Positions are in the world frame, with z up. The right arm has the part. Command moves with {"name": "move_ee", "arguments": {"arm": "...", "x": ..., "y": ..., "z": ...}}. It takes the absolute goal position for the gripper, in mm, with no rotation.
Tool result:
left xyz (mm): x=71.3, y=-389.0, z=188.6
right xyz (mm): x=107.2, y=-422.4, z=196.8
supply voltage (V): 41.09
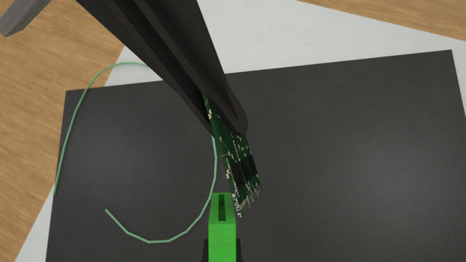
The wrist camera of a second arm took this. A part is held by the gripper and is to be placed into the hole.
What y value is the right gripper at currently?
-422.4
